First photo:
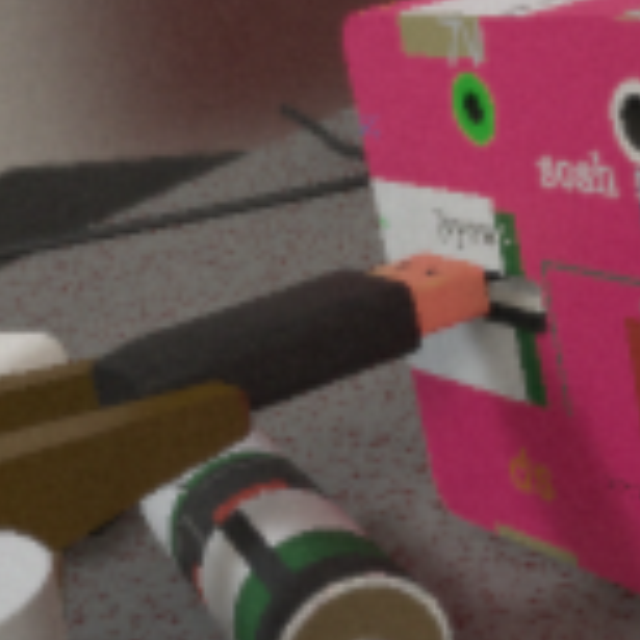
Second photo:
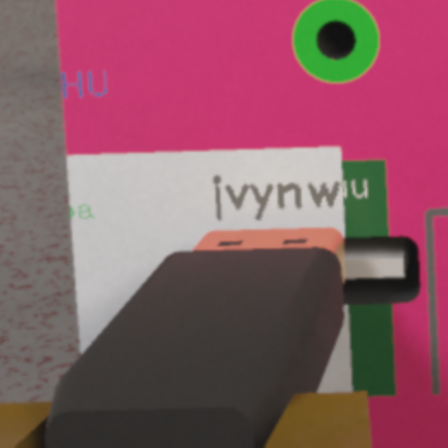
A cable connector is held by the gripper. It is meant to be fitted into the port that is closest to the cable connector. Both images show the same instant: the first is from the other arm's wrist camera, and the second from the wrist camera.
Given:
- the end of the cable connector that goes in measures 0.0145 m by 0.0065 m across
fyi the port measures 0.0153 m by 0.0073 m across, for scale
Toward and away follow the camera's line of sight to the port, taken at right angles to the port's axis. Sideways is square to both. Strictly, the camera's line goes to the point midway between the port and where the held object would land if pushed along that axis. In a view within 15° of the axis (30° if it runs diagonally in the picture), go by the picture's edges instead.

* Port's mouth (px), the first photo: (509, 300)
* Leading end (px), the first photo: (456, 281)
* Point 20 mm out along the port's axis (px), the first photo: (373, 351)
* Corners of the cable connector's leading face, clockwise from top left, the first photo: (421, 250), (483, 264), (492, 314), (430, 298)
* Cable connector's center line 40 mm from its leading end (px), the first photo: (170, 383)
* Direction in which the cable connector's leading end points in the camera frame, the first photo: [0.80, -0.32, 0.51]
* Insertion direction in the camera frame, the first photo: [0.79, -0.32, 0.52]
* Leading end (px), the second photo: (274, 259)
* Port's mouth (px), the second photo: (347, 271)
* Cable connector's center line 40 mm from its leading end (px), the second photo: (174, 423)
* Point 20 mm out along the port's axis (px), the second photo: (319, 340)
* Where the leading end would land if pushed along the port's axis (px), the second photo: (278, 250)
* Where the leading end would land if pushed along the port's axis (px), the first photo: (474, 275)
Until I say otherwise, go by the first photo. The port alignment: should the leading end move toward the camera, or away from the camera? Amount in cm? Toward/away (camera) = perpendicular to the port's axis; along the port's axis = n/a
Toward, 0.59 cm
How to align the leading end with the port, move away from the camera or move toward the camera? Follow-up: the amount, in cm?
Toward, 0.59 cm
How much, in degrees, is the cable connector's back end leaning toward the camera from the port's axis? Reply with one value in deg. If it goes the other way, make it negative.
0
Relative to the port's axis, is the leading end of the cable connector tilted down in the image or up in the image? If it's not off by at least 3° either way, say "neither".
neither
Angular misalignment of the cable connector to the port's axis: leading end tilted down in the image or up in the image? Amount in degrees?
0°
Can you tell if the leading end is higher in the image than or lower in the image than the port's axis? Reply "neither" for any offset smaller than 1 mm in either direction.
Higher
